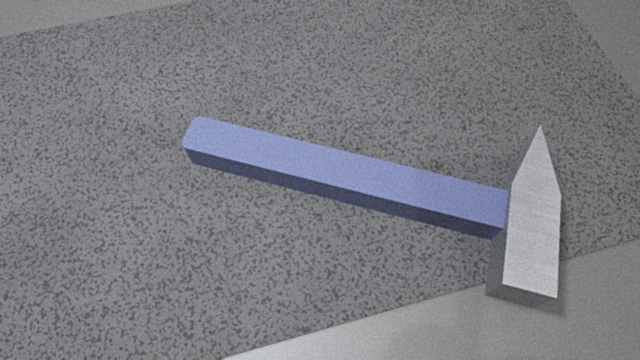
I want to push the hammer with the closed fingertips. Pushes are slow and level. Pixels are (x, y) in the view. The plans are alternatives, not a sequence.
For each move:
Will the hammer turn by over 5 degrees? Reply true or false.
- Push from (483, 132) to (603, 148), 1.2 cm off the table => true
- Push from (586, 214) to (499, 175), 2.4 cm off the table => true
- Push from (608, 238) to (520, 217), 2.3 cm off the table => false
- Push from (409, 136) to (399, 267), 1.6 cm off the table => true
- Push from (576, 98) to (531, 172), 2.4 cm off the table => true
